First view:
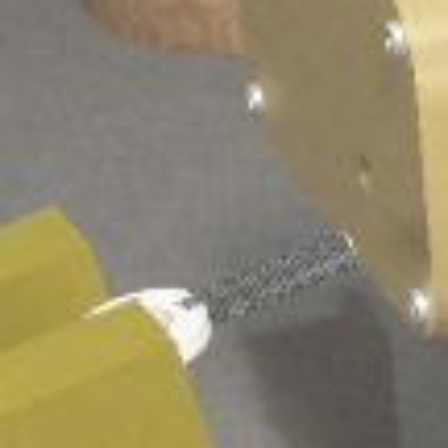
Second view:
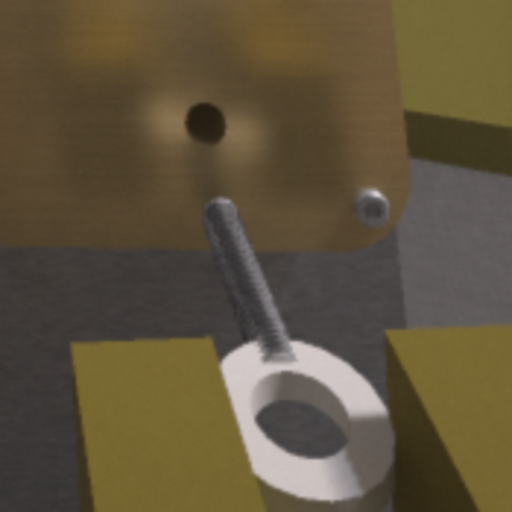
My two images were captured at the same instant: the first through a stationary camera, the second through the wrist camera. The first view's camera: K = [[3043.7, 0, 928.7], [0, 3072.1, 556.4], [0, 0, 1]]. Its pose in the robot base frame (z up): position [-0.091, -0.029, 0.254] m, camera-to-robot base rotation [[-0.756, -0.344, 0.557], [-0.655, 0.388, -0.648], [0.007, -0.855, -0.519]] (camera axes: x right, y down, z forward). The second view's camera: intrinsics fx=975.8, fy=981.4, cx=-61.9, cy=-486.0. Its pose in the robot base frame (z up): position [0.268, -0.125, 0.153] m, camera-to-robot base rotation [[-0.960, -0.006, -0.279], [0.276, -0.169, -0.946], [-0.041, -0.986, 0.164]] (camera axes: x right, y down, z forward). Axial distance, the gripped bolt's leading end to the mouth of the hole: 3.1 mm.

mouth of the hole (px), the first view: [365, 174]
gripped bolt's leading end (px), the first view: [349, 248]
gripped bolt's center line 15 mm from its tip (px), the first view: [242, 293]
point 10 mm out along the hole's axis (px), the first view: [288, 188]
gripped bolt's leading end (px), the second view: [219, 216]
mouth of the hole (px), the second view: [205, 124]
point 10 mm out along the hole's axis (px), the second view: [218, 161]
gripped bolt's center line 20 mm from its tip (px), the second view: [270, 350]
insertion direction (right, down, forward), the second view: [0.11, 0.16, 0.98]
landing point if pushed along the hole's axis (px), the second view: [215, 203]
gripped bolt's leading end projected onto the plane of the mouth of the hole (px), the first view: [373, 243]

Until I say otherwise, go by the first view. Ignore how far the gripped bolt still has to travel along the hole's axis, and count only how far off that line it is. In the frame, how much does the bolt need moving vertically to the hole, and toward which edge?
8.8 mm, toward the top edge

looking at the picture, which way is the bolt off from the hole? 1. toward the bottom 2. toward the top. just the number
1

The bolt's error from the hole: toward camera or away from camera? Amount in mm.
Away from camera, 3.6 mm.

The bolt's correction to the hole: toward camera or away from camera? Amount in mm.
Toward camera, 3.6 mm.

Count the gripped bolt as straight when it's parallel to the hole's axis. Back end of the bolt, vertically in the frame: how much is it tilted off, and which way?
11°, down

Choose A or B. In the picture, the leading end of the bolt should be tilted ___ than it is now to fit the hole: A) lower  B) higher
A
